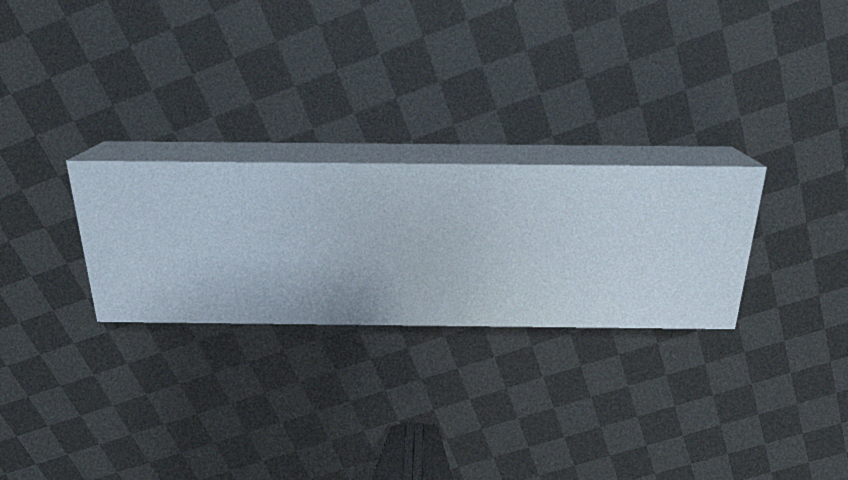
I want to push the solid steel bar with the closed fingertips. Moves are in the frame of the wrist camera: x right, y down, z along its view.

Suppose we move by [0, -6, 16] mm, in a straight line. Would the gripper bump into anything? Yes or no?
Yes
